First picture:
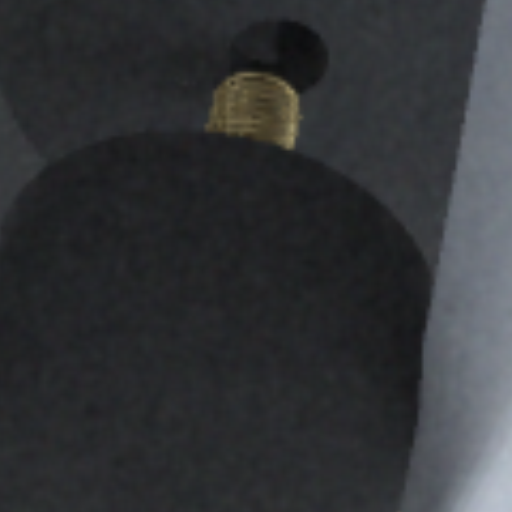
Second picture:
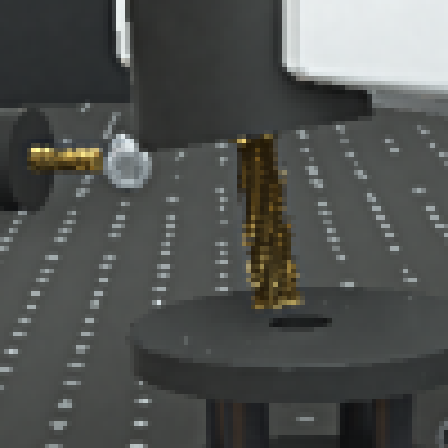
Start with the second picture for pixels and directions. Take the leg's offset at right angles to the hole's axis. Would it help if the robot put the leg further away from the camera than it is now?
Yes

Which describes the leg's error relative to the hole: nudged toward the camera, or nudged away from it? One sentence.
It's nudged toward the camera.

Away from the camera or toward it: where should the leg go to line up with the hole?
Away from it

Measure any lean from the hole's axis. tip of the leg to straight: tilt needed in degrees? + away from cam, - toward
+6.6°

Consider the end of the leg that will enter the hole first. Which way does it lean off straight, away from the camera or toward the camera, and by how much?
Toward the camera, 6.6°

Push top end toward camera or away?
toward

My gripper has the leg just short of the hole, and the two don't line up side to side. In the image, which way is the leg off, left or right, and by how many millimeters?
Left, 3 mm

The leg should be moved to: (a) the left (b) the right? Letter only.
b

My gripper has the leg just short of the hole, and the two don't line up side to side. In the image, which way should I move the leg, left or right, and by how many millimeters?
Right, 3 mm

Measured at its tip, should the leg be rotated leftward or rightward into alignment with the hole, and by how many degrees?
Leftward, 6.7°

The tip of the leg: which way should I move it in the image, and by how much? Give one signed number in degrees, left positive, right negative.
6.7°
